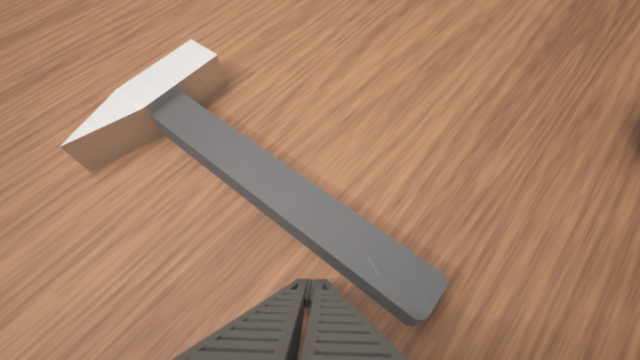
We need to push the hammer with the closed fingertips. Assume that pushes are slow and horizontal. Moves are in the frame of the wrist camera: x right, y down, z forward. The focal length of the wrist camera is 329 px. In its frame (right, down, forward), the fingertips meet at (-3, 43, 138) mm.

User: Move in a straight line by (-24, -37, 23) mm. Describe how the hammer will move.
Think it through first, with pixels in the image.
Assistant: The push goes from (312, 283) to (264, 192).
In the image, it goes mostly up.
The center of mass is at (172, 106). Projected to the push's height, it's at (177, 114).
The push's line passes right of the center of mass.
Pushing up, right of the center of mass, turns it counterclockwise.
Answer: It slides, and turns counterclockwise by about 10° (seen from above).
